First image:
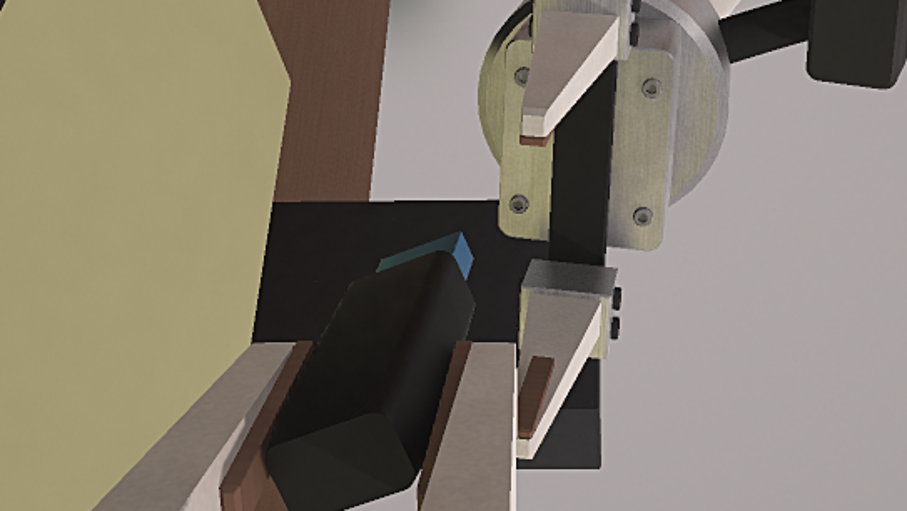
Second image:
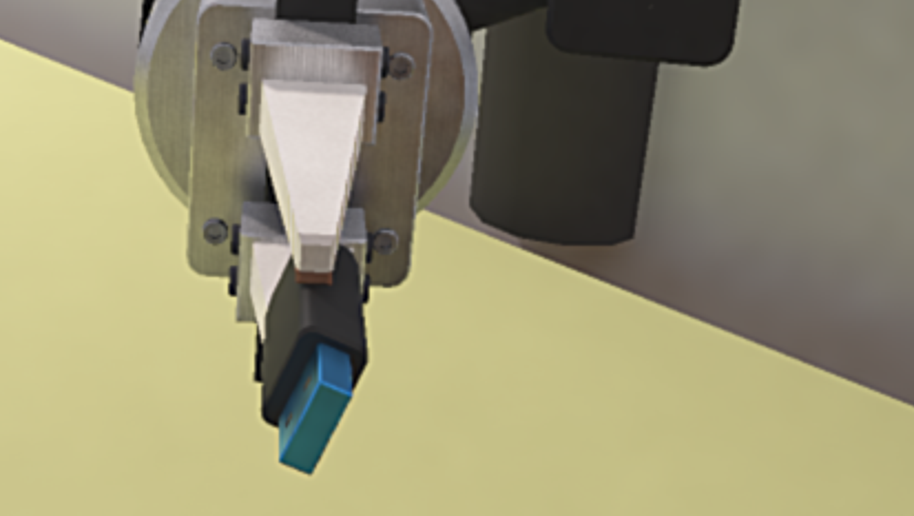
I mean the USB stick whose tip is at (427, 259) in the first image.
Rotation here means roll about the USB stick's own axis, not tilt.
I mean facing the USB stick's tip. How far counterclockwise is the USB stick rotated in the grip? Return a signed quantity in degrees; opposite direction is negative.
-21.0

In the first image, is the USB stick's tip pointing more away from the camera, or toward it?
away

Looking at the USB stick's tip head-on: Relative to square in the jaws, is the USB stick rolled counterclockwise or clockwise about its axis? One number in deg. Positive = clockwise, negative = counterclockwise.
21.0

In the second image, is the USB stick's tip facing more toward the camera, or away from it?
toward
